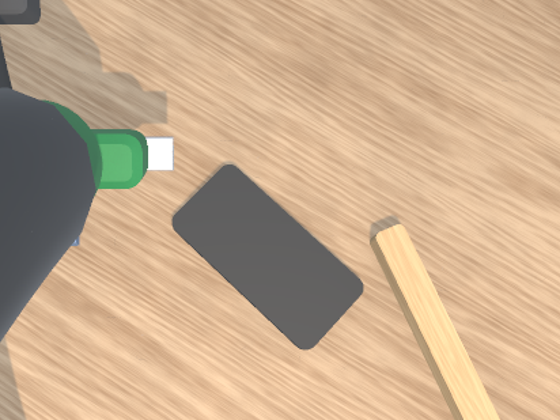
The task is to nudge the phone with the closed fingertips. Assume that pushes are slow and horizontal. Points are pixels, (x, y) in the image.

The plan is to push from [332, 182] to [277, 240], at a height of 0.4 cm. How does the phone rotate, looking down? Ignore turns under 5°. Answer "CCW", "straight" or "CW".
straight
